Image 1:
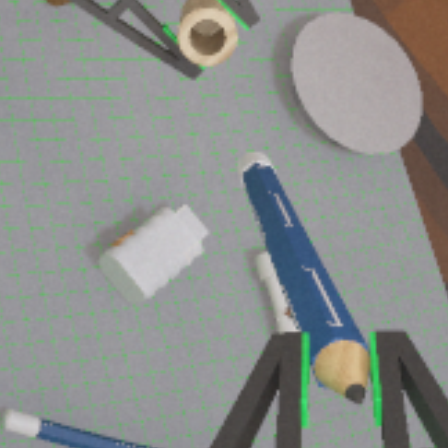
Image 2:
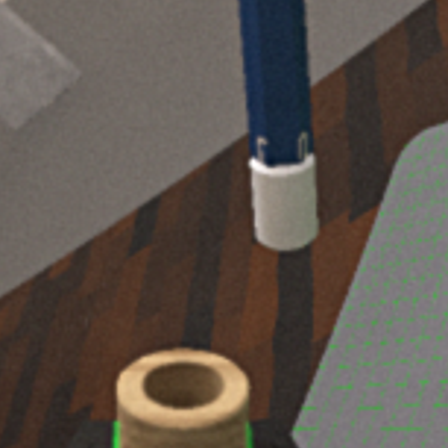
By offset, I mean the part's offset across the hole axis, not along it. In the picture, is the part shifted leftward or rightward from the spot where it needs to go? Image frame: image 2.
It's shifted rightward.
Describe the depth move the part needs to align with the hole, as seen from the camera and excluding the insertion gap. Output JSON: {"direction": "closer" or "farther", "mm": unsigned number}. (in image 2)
{"direction": "closer", "mm": 34}
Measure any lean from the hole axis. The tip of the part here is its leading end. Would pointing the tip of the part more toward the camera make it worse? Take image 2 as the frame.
No
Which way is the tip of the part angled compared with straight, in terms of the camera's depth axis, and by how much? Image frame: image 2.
Away from the camera, 2.9°
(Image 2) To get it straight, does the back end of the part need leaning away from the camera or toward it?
Away from the camera
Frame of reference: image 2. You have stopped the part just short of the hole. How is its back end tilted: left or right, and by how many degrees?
Left, 5.1°
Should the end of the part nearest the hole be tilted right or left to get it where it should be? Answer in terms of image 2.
left
